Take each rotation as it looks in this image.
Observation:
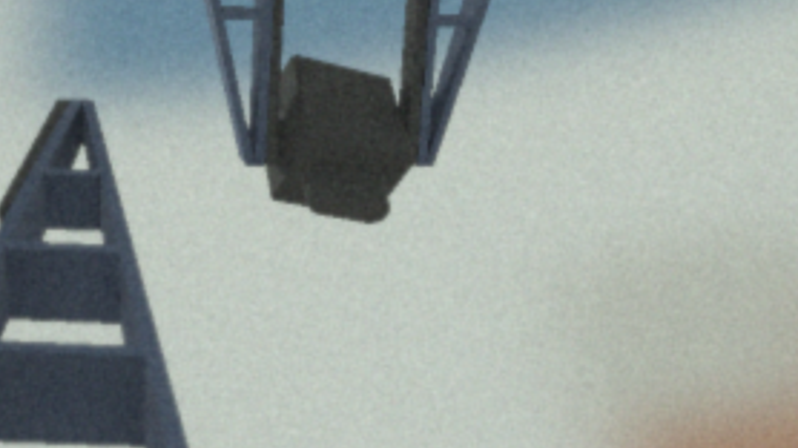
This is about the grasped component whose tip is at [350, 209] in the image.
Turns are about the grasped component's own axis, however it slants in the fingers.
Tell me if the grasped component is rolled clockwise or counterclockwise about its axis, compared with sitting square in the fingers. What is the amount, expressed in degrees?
16° clockwise
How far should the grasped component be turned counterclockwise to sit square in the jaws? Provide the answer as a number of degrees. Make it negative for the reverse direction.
+16
